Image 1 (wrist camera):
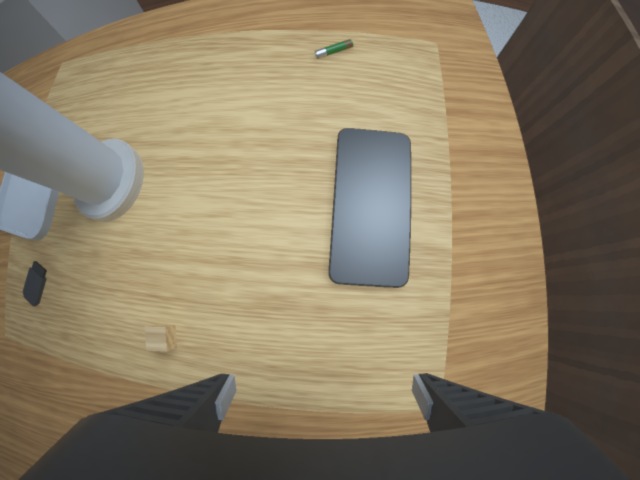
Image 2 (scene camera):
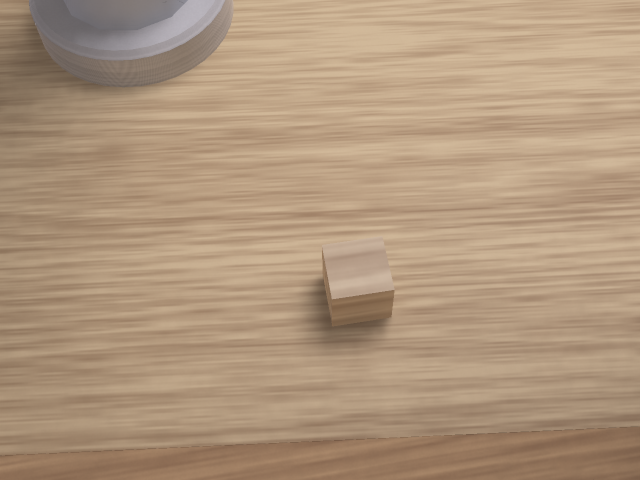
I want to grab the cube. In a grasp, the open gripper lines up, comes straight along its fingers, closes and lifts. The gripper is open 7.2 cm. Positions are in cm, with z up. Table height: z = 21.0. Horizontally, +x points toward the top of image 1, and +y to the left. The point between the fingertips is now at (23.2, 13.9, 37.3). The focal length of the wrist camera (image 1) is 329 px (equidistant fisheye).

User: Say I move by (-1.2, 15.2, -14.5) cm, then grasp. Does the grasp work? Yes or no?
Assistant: Yes

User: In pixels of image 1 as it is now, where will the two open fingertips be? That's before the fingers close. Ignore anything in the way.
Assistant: (126, 336) and (192, 343)

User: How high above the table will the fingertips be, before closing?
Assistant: 1.8 cm

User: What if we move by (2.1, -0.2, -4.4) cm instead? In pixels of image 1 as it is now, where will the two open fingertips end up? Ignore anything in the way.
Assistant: (261, 322) and (396, 322)

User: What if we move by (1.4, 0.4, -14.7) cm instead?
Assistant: (276, 318) and (362, 318)
